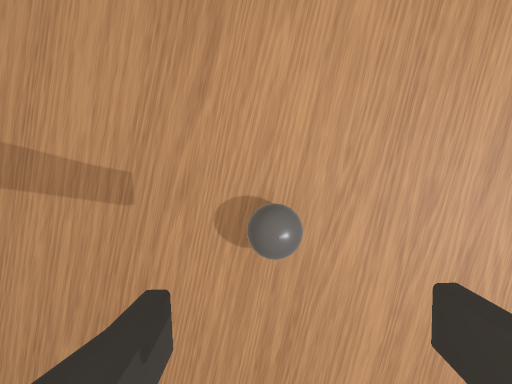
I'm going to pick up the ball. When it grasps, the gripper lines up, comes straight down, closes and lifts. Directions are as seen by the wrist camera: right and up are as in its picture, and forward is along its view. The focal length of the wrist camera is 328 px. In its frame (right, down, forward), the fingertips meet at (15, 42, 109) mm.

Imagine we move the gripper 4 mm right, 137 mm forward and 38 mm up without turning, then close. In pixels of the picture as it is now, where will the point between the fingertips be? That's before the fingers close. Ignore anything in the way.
(281, 197)

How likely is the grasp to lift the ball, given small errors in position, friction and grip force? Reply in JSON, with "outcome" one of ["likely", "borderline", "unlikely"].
{"outcome": "unlikely"}

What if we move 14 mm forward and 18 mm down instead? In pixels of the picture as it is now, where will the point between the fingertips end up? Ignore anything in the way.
(296, 353)

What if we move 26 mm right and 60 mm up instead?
(379, 136)

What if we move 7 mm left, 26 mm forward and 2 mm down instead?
(274, 298)

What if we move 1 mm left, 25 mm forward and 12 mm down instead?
(291, 323)

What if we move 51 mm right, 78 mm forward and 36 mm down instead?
(370, 329)

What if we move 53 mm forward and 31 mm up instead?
(286, 214)

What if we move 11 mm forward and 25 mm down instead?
(297, 374)
